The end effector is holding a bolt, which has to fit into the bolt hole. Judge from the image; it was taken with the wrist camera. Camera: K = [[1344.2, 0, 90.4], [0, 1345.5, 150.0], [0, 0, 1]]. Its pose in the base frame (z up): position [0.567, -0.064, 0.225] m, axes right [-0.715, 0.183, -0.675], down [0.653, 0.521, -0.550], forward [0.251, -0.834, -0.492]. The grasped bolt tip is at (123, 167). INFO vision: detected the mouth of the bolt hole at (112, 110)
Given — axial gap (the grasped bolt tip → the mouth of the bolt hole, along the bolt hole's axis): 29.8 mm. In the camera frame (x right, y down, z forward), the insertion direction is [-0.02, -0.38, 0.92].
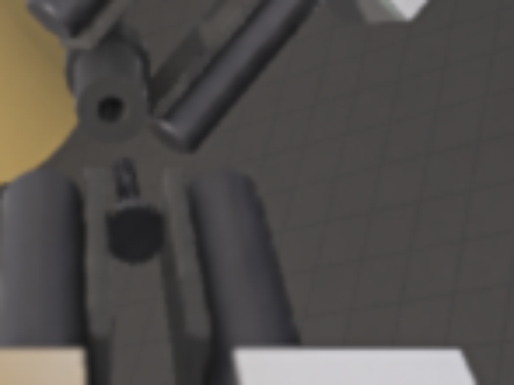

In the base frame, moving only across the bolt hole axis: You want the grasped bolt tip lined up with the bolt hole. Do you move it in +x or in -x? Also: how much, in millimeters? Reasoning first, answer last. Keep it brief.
Move right ≈ -0.7 mm, along [-0.79, 0.14, -0.60]
Move away from the camera ≈ 3.2 mm, along [0.61, 0.18, -0.77]
x: -0.7 × -0.79 + 3.2 × 0.61 = 2.5 mm
Answer: +x, 2.5 mm
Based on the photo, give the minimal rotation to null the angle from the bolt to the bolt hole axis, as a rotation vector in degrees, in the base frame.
[-4, 1, -4]
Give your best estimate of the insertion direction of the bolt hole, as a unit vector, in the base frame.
[0.00, -0.97, -0.23]
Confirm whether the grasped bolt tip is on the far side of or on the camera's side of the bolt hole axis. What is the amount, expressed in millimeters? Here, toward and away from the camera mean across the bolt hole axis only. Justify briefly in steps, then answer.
Tip at (123, 167), bolt hole at (112, 110)
Gap along the axis ≈ 29.8 mm
Pushed straight in, it lands at (114, 89)
Its miss has a component of 20.0 px towards the camera
Scale that way ≈ 6.2 px/mm
Offset = 20.0 / 6.2 = 3.2 mm
Answer: camera's side, 3.2 mm
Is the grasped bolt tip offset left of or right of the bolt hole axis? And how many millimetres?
right, 0.7 mm
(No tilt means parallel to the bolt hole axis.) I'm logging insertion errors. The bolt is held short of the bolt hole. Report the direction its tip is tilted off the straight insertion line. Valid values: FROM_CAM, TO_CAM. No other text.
FROM_CAM
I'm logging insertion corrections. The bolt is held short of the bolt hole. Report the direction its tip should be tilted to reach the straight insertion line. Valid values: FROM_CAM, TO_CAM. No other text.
TO_CAM
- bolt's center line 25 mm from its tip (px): (134, 233)
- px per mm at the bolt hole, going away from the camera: 6.2
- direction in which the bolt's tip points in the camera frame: [-0.03, -0.28, 0.96]
